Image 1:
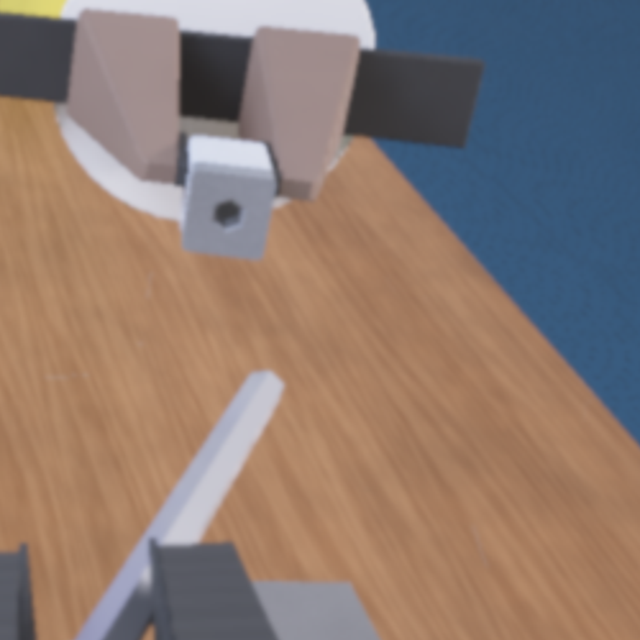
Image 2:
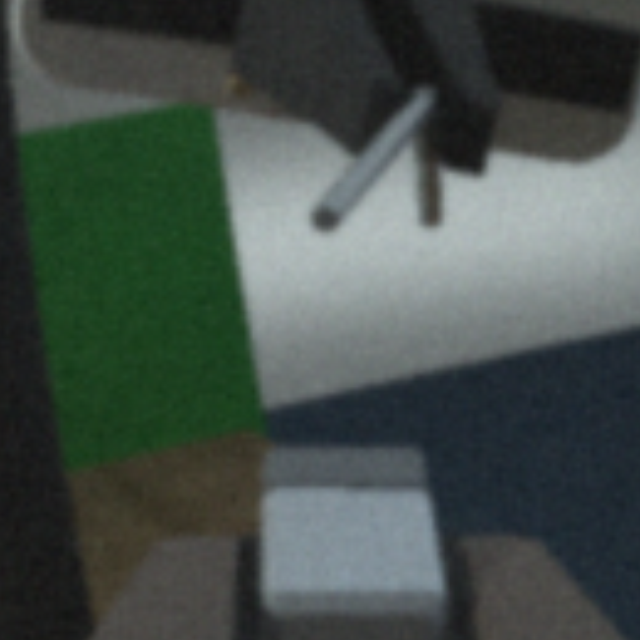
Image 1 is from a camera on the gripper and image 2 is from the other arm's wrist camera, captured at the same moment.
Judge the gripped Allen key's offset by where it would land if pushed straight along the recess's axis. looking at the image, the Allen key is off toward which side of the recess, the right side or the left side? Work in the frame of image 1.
the right side
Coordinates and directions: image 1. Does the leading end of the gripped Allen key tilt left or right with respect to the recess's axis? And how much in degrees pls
Right, 16 degrees
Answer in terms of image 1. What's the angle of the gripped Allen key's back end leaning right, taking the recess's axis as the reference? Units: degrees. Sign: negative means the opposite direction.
-16
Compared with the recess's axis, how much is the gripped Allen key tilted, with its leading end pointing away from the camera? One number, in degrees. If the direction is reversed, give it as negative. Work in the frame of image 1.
6
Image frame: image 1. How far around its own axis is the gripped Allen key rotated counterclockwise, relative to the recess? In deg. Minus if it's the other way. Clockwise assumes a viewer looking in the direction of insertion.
-5
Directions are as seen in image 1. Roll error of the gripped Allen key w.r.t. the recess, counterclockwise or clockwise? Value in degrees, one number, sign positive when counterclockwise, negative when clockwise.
-5
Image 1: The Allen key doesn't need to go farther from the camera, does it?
Yes, it does.
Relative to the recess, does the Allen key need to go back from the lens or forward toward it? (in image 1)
Back from the lens, 3.3 mm.
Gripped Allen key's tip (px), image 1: (265, 386)
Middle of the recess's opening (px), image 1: (228, 215)
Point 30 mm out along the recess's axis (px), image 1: (239, 281)
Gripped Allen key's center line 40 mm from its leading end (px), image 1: (149, 575)
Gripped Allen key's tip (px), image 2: (324, 219)
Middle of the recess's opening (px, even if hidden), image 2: (342, 522)
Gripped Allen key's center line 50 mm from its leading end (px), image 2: (416, 112)
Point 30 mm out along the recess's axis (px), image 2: (331, 378)
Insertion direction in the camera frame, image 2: [0.00, 0.51, -0.86]
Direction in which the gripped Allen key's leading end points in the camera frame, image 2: [-0.30, 0.50, -0.81]
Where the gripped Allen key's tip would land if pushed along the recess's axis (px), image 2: (346, 487)
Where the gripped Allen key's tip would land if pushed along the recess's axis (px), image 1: (229, 195)
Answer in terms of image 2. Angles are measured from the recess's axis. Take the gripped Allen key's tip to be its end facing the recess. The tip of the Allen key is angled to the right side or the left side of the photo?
It is angled to the left side.
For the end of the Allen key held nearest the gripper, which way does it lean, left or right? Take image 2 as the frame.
right
